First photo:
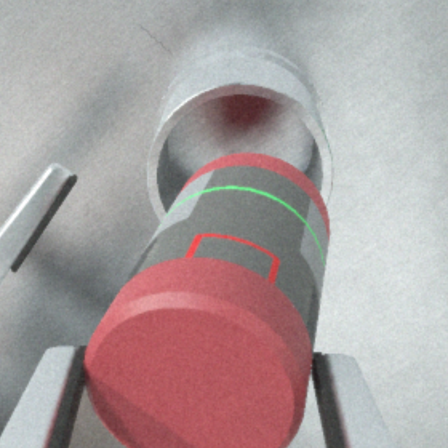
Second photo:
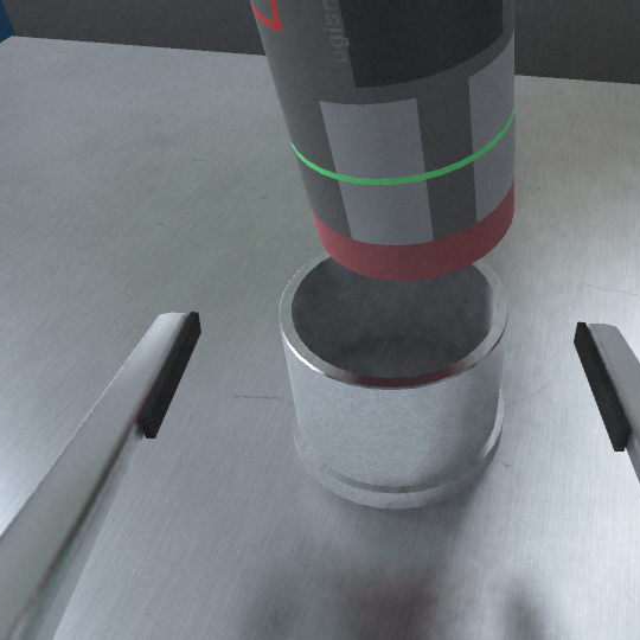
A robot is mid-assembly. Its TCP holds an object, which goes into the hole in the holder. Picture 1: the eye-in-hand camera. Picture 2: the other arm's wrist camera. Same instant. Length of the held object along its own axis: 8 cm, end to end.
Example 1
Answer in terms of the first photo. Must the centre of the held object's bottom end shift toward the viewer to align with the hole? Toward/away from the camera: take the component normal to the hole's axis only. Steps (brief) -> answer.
The first photo: leading end at (251, 227), hole at (239, 179)
The second photo: leading end at (414, 215), hole at (393, 302)
Let g be the gap along the axis, d the offset away from the first photo's camera, and s the offset to the right in the first photo
s ≈ 3.5 mm
In the first photo it looks 12.9 mm out along the axis: 0.33 g + 0.94 d - 0.02 s = 12.9
In the second photo it looks 19.0 mm out along the axis: 0.74 g - 0.53 d + 0.4 s = 19.0
Solving: g = 26.9 mm, d = 4.4 mm
=> Yes

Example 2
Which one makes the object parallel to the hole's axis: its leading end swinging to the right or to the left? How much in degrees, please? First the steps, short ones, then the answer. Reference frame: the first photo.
Leading end at (251, 227)
50 mm back along its center line: (218, 318)
If it were straight, that would be at (252, 316)
The difference has a component of 34.3 px to the left
At about 4.5 px/mm, that's 34.3 / 4.5 = 7.6 mm
Its tail end leans asin(7.6 / 50) = 9° that way, so its leading end points to the right
=> 9 deg left

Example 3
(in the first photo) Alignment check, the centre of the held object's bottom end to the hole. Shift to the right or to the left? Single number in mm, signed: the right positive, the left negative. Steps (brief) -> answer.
Leading end at (251, 227), hole at (239, 179)
Gap along the axis ≈ 26.8 mm
Pushed straight in, it lands at (250, 193)
Its miss has a component of 11.5 px to the right
Scale that way ≈ 3.25 px/mm
Offset = 11.5 / 3.25 = 3.5 mm
=> -3.5

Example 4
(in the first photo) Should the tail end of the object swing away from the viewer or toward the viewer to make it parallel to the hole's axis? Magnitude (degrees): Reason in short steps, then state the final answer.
Leading end at (251, 227)
50 mm back along its center line: (218, 318)
If it were straight, that would be at (252, 316)
The difference has a component of 3.2 px away from the viewer
At about 3.9 px/mm, that's 3.2 / 3.9 = 0.8 mm
Its tail end leans asin(0.8 / 50) = 1° that way, so its leading end points toward the viewer
=> 1 deg toward
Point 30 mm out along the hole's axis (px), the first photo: (238, 217)
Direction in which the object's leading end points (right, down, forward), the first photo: [0.21, -0.54, 0.81]
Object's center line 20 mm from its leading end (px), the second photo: (404, 140)
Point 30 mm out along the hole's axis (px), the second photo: (389, 200)
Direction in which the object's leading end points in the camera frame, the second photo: [0.15, 0.64, 0.75]
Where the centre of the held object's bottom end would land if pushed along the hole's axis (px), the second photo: (415, 305)

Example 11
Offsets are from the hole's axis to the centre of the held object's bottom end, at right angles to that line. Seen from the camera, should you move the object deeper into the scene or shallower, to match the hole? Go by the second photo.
Deeper

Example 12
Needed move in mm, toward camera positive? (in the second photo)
-1.2 mm

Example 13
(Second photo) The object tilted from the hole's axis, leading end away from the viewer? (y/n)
Yes

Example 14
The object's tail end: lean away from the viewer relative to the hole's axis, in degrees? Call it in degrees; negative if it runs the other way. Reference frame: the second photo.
-6
